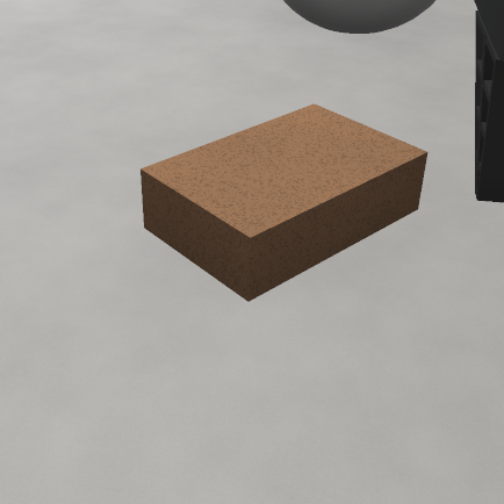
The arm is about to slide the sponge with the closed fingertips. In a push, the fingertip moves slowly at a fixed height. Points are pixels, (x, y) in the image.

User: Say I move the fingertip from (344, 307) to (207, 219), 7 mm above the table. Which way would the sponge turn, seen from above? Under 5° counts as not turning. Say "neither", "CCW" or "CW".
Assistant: CW

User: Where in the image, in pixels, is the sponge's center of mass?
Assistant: (285, 190)

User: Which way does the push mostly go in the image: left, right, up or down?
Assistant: left
